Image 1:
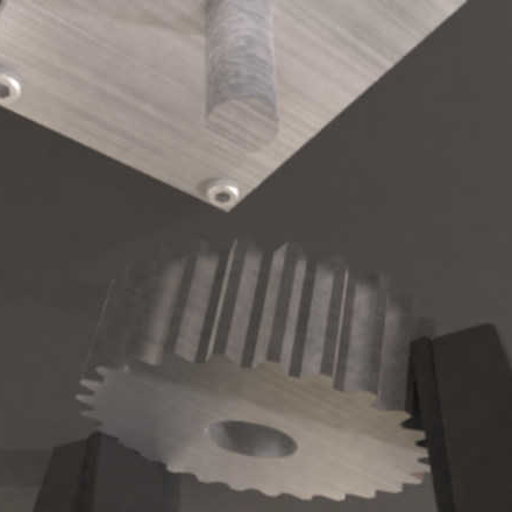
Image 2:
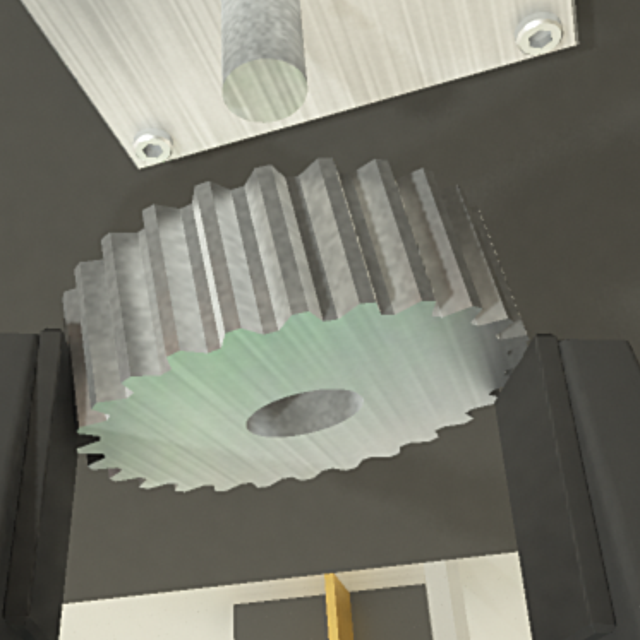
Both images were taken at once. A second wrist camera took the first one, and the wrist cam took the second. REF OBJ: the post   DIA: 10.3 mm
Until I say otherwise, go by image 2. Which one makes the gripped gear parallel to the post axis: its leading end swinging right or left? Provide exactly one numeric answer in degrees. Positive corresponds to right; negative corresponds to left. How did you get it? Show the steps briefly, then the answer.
Leading end at [274, 289]
10 mm back along its center line: [297, 384]
If it were straight, that would be at [279, 381]
The difference has a component of 18.2 px right
At about 11.15 px/mm, that's 18.2 / 11.15 = 1.6 mm
Its tail end leans asin(1.6 / 10) = 9° that way, so its leading end points left
Final answer: 9
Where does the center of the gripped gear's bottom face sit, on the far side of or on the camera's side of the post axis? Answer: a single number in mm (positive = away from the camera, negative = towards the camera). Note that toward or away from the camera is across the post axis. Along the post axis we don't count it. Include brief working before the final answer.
Image 2: leading end at [274, 289], post at [264, 92]
Image 1: leading end at [268, 341], post at [241, 127]
Let g be the gap along the axis, d the offset away from image 2's camera, and s the offset to the right in image 2
s ≈ 0.0 mm
In image 2 it looks 18.6 mm out along the axis: 0.68 g + 0.73 d = 18.6
In image 1 it looks 24.9 mm out along the axis: 0.7 g - 0.6 d + 0.4 s = 24.9
Solving: g = 31.9 mm, d = -4.3 mm
Final answer: -4.3
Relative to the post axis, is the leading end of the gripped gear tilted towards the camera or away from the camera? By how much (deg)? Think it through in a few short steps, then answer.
If it were straight, the gripped gear would be seen about 55° from end-on
It's seen about 62° from end-on
Its tail end leans 62 - 55 = 7° away from the camera, so its leading end points towards the camera
Final answer: Towards, 7°
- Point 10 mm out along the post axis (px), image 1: [243, 182]
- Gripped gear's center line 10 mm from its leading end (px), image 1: [254, 416]
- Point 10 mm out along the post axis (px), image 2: [267, 153]
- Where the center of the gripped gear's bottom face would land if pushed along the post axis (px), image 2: [263, 63]
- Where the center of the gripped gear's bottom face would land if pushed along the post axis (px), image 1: [259, 146]
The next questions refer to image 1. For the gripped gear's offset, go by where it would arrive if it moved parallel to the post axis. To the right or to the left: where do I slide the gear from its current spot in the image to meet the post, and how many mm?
To the left, 2.4 mm
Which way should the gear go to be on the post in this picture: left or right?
left
